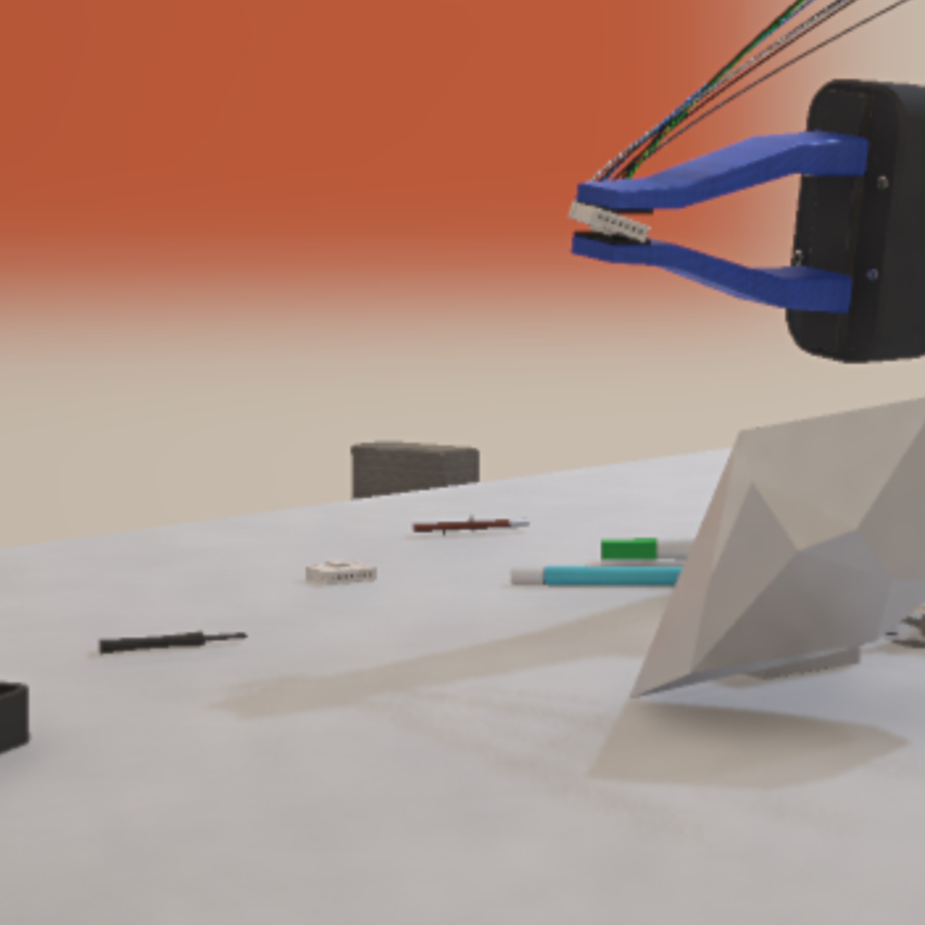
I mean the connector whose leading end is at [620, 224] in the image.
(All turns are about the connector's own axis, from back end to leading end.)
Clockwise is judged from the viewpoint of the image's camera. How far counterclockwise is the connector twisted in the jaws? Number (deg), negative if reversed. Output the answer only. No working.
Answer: -15
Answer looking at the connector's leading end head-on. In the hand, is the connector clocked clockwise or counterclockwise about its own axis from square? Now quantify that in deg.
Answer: 15° clockwise
